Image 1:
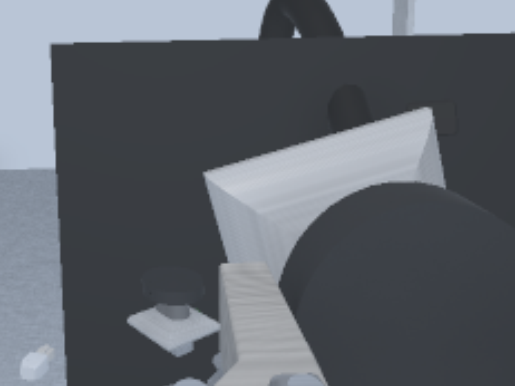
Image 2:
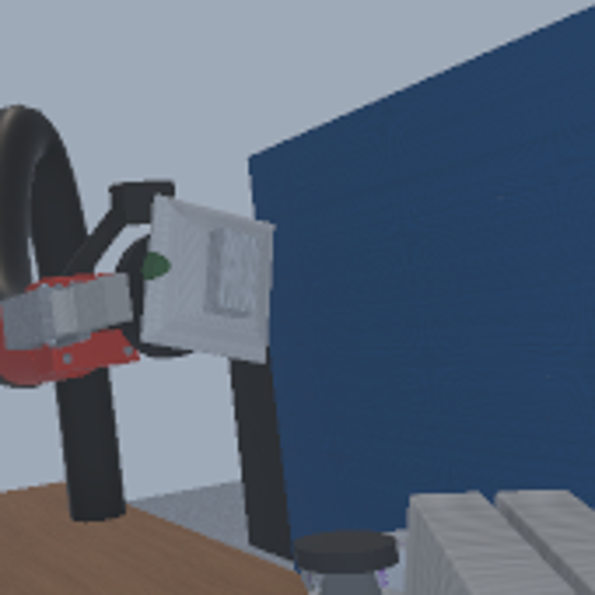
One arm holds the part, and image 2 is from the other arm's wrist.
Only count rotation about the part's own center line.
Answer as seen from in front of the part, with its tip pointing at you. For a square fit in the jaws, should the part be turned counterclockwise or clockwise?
counterclockwise
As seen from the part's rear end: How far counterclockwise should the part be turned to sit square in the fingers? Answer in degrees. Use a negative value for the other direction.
-15
